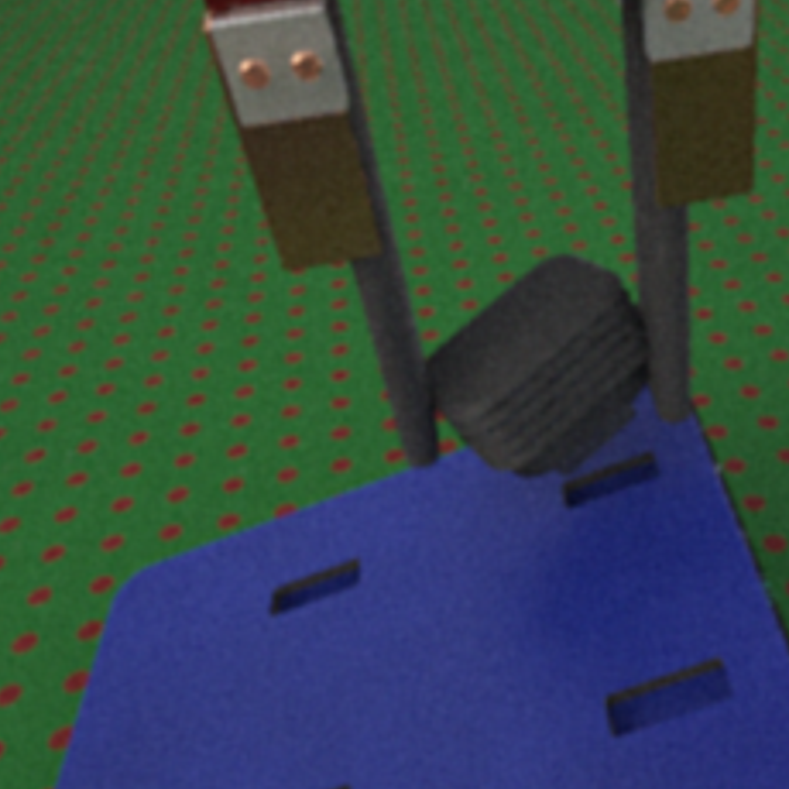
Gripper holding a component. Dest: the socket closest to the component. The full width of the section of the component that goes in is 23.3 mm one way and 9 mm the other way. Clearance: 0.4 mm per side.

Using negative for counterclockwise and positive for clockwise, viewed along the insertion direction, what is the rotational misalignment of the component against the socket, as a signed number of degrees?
-23.3°
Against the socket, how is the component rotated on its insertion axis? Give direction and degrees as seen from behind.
Anticlockwise 23.3°
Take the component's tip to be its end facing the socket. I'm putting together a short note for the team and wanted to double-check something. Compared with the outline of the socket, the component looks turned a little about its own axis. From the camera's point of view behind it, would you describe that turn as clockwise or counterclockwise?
Counterclockwise
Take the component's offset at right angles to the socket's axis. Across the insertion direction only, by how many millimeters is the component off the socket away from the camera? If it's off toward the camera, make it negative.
+3.4 mm
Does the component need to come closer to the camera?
Yes.
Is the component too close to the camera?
No.
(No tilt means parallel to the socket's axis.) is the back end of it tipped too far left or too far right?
left
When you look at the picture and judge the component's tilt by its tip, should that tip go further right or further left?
The tip should go further left.
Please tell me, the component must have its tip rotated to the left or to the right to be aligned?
To the left.
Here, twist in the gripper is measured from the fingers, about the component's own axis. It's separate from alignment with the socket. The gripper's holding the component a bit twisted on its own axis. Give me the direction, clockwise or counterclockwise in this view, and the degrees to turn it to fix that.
Clockwise, 22.6°
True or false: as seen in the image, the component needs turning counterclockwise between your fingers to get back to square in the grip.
False
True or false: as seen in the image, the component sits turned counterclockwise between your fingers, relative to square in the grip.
True
